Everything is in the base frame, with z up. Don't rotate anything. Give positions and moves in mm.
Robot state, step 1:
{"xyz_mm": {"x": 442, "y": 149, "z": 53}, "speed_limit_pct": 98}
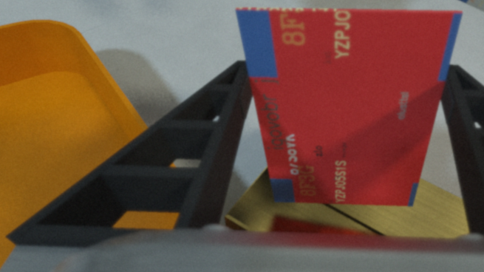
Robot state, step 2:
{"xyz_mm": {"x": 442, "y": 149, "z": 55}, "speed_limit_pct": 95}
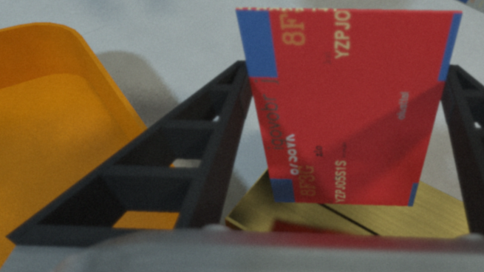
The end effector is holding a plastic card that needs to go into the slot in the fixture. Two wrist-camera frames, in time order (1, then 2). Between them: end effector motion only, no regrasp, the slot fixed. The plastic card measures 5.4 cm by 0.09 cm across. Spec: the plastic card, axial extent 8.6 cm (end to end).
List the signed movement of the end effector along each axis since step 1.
{"x": 0, "y": 0, "z": 2}
